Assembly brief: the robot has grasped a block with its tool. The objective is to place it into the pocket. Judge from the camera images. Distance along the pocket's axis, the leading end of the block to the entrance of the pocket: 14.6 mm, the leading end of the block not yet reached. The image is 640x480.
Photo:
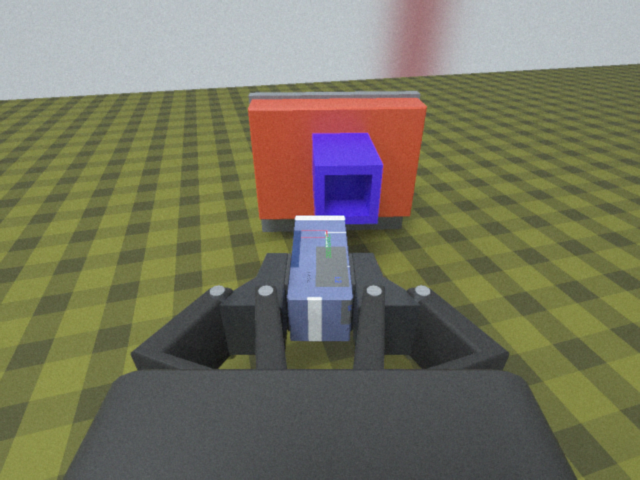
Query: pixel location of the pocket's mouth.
(347, 196)

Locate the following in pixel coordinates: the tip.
(319, 235)

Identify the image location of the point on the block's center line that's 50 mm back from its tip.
(319, 316)

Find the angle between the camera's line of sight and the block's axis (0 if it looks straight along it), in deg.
34°

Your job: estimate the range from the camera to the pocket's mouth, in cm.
17.7 cm

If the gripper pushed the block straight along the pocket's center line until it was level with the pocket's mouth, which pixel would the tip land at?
(318, 218)

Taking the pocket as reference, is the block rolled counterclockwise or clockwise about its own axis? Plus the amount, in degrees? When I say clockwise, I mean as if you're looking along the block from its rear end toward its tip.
0°

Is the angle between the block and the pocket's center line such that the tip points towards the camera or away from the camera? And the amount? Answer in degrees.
Towards, 1°

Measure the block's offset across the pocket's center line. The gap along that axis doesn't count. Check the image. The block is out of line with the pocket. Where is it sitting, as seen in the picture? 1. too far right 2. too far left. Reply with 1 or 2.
2

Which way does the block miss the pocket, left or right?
left

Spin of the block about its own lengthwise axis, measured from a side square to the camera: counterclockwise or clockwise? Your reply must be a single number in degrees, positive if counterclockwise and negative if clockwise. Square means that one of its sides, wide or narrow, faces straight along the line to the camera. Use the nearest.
0

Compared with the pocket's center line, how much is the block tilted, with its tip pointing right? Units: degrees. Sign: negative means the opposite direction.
3

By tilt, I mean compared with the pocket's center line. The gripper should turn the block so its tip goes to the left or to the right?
So the tip goes to the left.

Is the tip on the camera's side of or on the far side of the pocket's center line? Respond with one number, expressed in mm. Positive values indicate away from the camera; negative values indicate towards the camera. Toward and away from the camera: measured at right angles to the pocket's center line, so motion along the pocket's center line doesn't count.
10

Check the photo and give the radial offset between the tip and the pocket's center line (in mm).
18 mm
